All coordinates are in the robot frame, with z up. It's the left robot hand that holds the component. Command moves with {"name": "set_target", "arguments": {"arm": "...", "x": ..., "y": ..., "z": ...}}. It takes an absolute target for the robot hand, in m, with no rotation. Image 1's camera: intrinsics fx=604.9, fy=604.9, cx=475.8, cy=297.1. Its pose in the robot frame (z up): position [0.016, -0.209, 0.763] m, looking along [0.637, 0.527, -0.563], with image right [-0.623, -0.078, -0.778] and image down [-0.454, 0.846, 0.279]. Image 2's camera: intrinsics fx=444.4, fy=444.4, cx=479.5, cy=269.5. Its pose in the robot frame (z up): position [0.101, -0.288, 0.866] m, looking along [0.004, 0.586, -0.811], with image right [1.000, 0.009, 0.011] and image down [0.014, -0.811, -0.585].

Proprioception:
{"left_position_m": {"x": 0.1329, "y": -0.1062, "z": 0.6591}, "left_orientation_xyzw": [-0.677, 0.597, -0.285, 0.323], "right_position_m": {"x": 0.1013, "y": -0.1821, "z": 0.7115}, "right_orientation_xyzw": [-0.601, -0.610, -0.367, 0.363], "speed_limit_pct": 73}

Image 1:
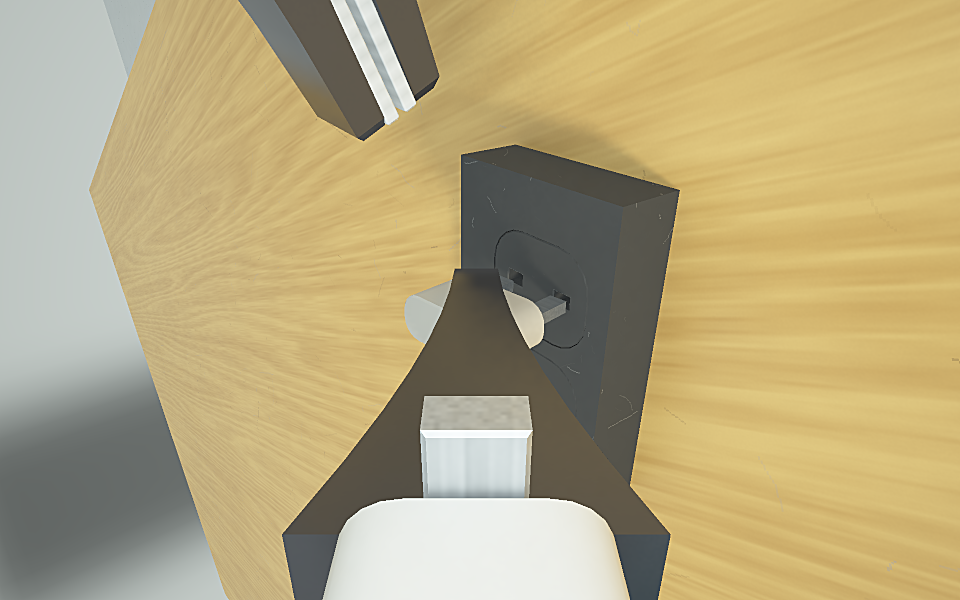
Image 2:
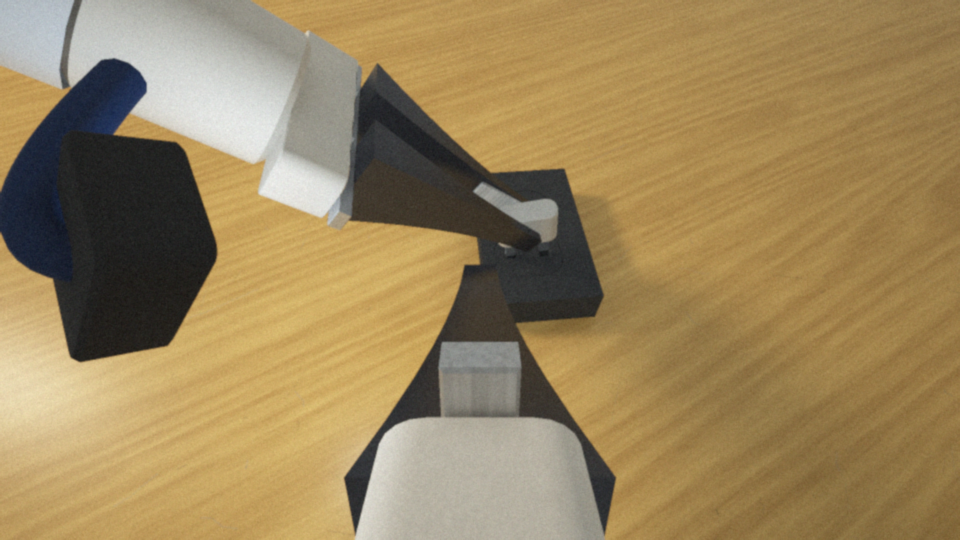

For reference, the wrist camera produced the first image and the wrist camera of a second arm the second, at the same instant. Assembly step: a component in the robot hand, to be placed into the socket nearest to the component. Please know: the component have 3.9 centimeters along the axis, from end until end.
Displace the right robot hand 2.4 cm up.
{"name": "set_target", "arguments": {"arm": "right", "x": 0.1013, "y": -0.1821, "z": 0.7355}}
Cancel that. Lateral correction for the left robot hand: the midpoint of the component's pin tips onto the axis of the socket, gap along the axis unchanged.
{"name": "set_target", "arguments": {"arm": "left", "x": 0.1341, "y": -0.1061, "z": 0.6591}}
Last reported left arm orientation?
[-0.677, 0.597, -0.285, 0.323]
